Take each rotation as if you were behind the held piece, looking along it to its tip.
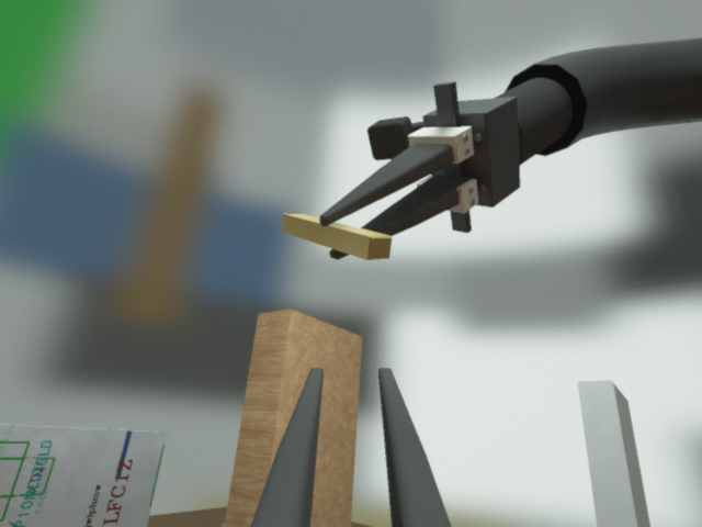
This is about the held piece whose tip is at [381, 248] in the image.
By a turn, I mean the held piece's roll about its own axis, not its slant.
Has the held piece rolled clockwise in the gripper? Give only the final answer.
no

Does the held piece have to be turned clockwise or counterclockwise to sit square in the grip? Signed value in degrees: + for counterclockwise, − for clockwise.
-26.4
